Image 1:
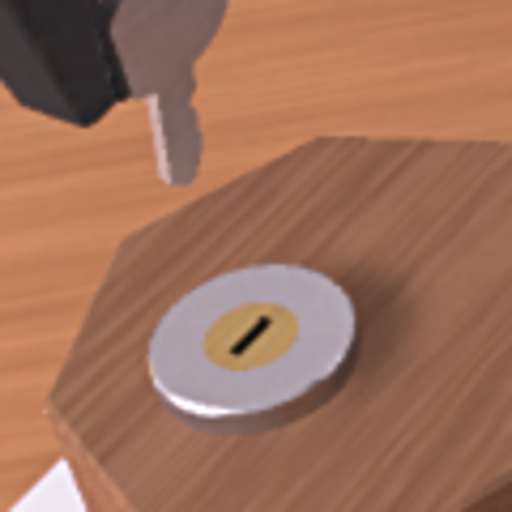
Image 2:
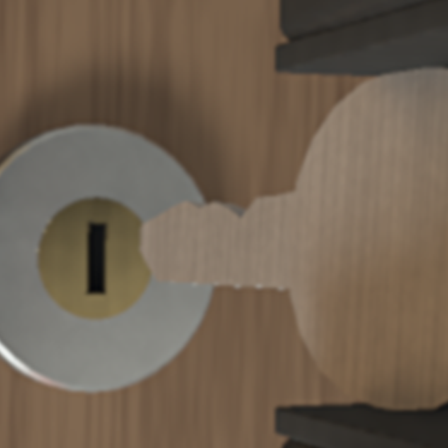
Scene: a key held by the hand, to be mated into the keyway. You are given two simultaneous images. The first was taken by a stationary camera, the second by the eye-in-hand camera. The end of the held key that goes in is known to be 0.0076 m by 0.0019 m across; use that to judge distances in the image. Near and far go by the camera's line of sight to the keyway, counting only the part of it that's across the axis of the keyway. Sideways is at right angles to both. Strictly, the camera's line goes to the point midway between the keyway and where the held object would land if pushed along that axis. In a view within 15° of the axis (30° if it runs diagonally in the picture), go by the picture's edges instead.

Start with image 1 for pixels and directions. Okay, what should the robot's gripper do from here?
Swing the key's back end 6° left and 8° farther from the camera, pivoting on its tip. Turn it 3° counterclockwise, as seen from its back end. Move the key 1.3 mm right and 5.1 mm closer to the camera. Then slide it straight in.
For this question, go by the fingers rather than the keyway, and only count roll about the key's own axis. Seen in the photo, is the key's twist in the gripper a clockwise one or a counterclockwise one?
It's a clockwise twist.
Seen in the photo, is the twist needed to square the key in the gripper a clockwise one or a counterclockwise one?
It's a counterclockwise twist.
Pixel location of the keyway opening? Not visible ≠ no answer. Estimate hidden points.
[251, 336]
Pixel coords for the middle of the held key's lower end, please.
[187, 178]
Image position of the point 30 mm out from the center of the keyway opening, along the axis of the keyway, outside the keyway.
[200, 187]
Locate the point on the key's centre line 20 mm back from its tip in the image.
[172, 82]
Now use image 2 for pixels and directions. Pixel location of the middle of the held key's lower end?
[149, 238]
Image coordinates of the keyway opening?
[96, 258]
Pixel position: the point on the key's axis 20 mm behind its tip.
[290, 238]
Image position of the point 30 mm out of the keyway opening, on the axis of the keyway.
[209, 262]
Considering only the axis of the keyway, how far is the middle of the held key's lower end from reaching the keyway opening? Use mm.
27.8 mm
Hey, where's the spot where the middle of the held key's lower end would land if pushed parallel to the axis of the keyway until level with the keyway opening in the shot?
[55, 238]
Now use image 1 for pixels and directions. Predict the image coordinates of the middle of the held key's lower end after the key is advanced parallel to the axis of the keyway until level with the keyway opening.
[234, 316]
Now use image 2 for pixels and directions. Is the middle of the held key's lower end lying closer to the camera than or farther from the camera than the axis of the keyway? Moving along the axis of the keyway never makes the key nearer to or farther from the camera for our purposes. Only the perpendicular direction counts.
closer
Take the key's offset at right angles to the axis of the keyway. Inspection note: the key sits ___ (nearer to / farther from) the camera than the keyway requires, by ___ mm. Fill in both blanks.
Nearer to, 4.8 mm
